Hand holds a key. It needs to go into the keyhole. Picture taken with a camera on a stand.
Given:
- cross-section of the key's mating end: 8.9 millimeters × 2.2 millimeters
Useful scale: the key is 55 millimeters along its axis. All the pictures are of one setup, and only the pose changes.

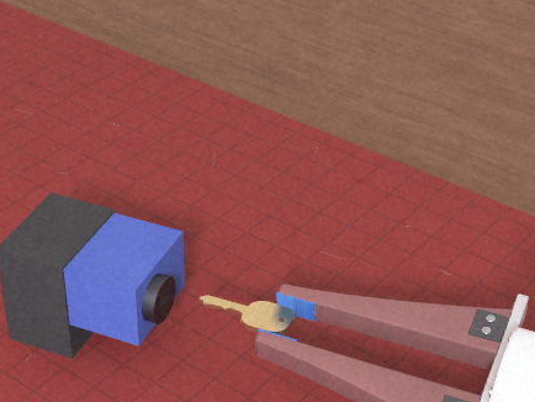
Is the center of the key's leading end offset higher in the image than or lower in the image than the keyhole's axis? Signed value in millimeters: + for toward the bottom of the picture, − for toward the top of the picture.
-6
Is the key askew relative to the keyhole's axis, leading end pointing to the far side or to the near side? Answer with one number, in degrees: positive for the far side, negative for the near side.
-0.7

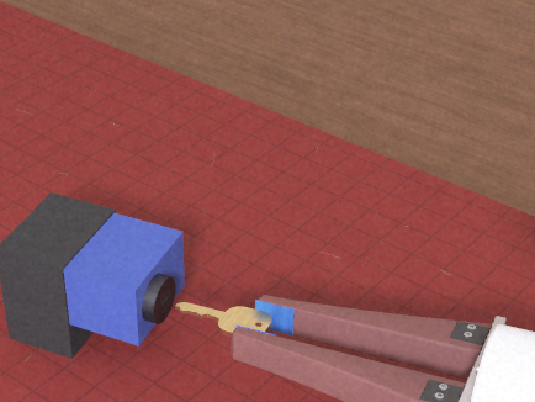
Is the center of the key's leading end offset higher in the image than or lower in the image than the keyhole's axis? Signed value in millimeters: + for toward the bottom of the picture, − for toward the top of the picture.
1
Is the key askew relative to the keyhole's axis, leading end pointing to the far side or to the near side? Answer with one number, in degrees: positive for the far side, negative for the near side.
0.7

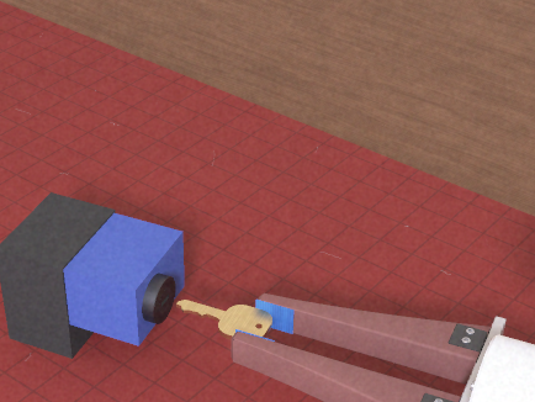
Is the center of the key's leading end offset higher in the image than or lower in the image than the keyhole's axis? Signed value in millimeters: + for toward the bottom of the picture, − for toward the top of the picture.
0
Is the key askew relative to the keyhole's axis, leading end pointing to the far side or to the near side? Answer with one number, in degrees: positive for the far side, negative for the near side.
0.0

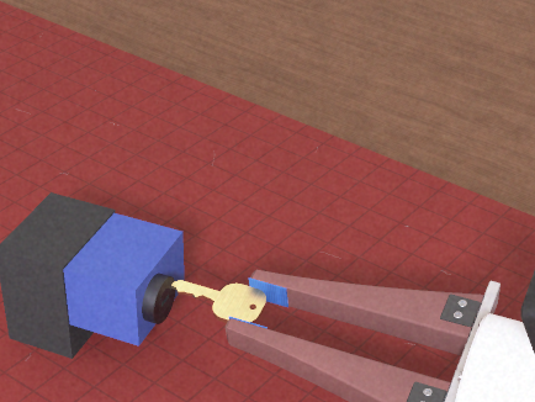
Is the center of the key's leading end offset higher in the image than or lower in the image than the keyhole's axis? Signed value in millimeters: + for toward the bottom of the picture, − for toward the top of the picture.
-10
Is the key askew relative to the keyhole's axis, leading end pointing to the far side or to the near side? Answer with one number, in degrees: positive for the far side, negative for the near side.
0.0

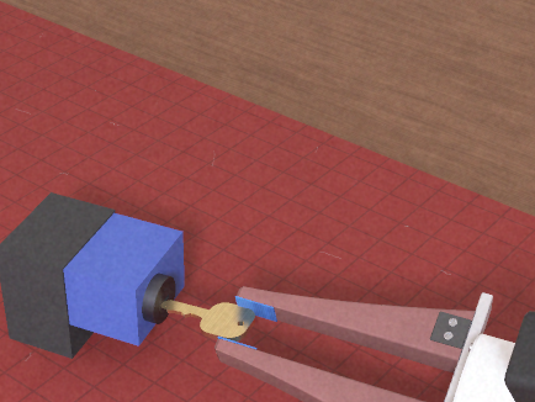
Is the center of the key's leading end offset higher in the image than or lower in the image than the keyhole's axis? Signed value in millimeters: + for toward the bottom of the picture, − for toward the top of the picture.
3
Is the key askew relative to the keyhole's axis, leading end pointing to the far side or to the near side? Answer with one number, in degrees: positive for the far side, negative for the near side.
6.3

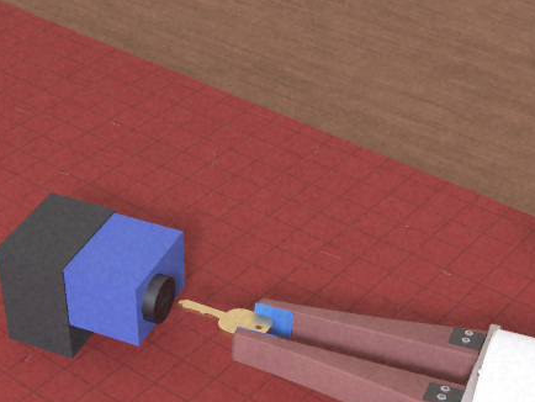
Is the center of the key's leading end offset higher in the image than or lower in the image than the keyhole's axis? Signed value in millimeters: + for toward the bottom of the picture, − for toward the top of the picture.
-1
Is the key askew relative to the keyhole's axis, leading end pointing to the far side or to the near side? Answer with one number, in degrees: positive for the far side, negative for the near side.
2.0
